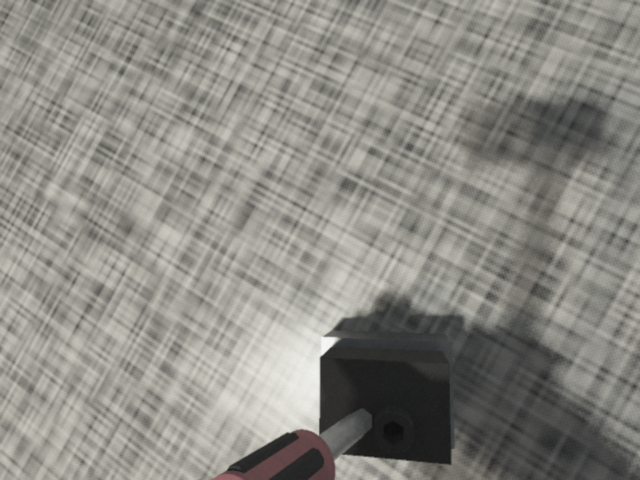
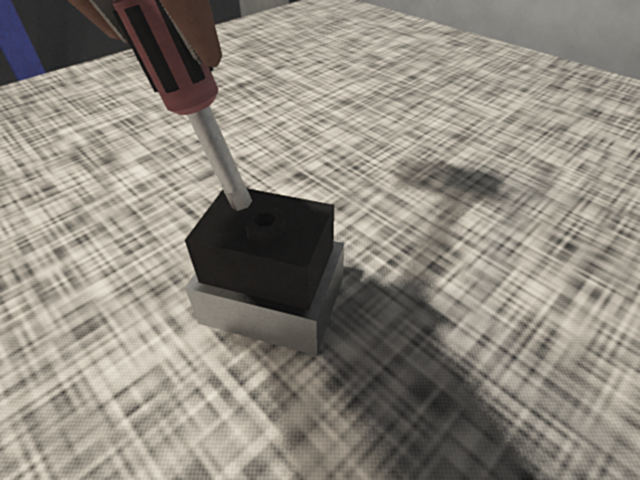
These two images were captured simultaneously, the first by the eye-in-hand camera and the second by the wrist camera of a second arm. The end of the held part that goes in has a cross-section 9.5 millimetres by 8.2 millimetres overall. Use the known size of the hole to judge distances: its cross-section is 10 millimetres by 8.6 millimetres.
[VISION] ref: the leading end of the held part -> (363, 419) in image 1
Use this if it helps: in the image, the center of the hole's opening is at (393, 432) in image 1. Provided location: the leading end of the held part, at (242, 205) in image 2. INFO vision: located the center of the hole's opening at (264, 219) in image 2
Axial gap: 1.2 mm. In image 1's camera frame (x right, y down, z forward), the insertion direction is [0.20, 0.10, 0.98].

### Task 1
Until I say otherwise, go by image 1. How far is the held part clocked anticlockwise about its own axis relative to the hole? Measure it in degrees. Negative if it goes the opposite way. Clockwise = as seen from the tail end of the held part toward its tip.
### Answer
0
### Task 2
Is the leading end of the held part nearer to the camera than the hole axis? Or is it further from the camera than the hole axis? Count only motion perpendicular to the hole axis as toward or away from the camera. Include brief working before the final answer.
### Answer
Image 1: tip at (363, 419), hole at (393, 432)
Image 2: tip at (242, 205), hole at (264, 219)
Let g be the gap along the axis, d the offset away from image 1's camera, and s the offset to the right in image 1
s ≈ -13.0 mm
In image 1 it looks -3.5 mm out along the axis: 0.34 g + 0.94 d + 0.1 s = -3.5
In image 2 it looks 7.5 mm out along the axis: 0.75 g - 0.54 d - 0.39 s = 7.5
Solving: g = 1.2 mm, d = -2.8 mm
Answer: nearer
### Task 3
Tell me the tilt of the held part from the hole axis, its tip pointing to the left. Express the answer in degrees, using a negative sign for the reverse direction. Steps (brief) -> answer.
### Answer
Tip at (363, 419)
50 mm back along its center line: (305, 464)
If it were straight, that would be at (348, 475)
The difference has a component of 44.9 px to the left
At about 3.26 px/mm, that's 44.9 / 3.26 = 13.8 mm
Its tail end leans asin(13.8 / 50) = 16° that way, so its tip points to the right
Answer: -16
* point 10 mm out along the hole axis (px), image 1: (392, 442)
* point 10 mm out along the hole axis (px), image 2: (262, 201)
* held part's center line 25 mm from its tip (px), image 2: (219, 156)
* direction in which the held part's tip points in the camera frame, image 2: [0.26, 0.75, 0.61]
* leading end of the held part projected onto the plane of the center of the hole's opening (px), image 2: (242, 207)
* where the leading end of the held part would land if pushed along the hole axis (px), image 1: (363, 418)
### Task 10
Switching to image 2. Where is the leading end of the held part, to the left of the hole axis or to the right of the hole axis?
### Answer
left
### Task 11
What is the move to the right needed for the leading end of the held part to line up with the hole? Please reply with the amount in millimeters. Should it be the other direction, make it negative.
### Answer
+8.5
